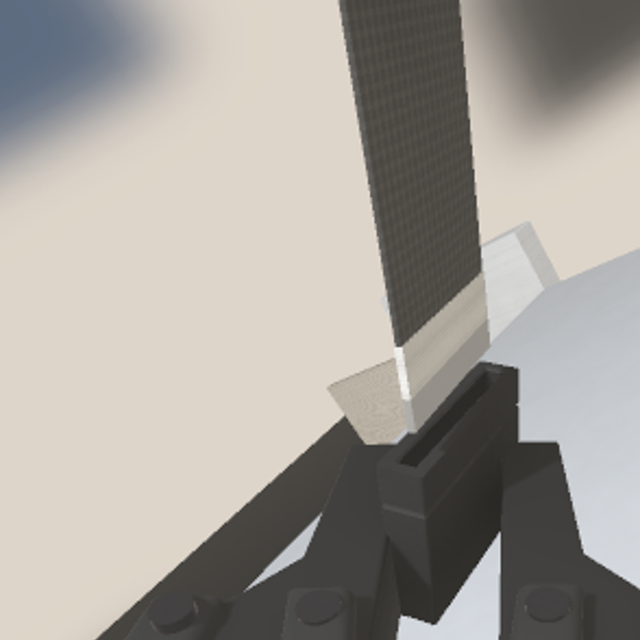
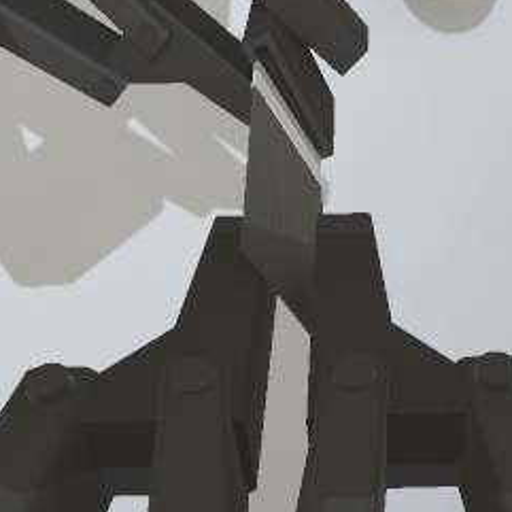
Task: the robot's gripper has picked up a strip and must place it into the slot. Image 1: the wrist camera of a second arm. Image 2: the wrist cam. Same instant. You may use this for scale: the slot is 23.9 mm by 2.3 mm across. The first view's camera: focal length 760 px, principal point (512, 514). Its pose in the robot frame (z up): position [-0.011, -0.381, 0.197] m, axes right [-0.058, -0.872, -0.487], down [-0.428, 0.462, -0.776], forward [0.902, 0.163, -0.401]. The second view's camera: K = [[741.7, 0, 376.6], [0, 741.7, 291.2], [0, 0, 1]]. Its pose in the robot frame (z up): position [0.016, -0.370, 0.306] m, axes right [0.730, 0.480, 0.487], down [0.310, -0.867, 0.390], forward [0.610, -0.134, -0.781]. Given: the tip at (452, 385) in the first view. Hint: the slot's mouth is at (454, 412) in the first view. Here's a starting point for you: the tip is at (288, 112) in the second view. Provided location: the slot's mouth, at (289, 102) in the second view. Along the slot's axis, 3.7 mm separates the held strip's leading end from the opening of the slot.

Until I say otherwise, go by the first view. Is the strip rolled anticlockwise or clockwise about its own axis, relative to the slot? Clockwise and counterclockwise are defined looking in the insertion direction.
anticlockwise

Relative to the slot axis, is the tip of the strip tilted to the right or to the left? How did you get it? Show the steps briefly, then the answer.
Tip at (452, 385)
30 mm back along its center line: (419, 104)
If it were straight, that would be at (437, 105)
The difference has a component of 18.1 px to the left
At about 10.52 px/mm, that's 18.1 / 10.52 = 1.7 mm
Its back end leans asin(1.7 / 30) = 3° that way, so its tip points to the right
Answer: right

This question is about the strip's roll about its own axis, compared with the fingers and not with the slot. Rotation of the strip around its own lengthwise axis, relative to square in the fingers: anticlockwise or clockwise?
anticlockwise
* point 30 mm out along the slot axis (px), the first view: (439, 148)
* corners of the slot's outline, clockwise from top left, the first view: (486, 368), (502, 371), (415, 465), (397, 461)
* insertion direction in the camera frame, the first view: [0.00, 0.78, 0.62]
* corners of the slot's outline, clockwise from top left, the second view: (253, 49), (265, 45), (322, 150), (311, 154)
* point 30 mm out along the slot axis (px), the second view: (279, 191)
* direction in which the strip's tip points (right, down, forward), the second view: [-0.09, -0.65, 0.76]
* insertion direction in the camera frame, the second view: [-0.03, -0.67, 0.75]
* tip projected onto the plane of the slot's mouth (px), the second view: (289, 103)
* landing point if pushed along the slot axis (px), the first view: (454, 412)

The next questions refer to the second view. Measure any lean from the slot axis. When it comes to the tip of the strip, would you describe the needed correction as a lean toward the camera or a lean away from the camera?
Toward

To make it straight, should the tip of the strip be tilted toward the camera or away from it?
The tip should be tilted 2° toward the camera.
